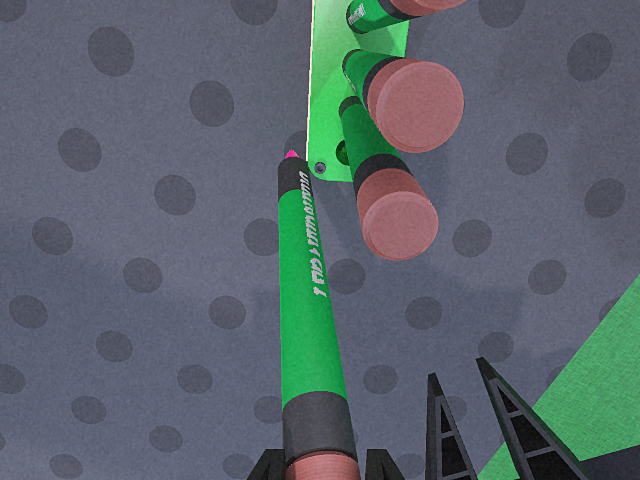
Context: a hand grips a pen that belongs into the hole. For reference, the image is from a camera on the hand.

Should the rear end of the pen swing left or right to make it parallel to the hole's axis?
Left

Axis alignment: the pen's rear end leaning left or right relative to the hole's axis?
Right

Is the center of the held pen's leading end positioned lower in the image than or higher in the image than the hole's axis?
Higher

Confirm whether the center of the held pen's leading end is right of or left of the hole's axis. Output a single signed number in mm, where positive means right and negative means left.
-23.3

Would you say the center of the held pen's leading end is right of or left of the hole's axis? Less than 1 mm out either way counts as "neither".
Left

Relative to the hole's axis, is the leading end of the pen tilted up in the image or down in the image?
Up

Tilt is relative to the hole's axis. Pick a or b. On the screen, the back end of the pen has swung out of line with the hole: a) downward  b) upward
a

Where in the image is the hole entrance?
(349, 152)

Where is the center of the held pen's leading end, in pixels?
(291, 149)

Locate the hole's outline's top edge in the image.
(349, 138)

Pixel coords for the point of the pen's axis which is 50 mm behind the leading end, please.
(297, 217)

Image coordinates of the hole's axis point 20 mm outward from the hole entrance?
(352, 165)

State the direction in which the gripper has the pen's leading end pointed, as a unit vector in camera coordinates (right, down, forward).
[-0.11, -0.58, 0.81]

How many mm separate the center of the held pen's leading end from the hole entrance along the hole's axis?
Unclear from nearly end-on: about 0 to 18 mm. A side view would help.

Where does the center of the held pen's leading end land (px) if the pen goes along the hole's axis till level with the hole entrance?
(292, 145)

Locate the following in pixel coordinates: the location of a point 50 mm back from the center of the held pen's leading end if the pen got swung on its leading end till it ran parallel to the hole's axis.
(277, 193)
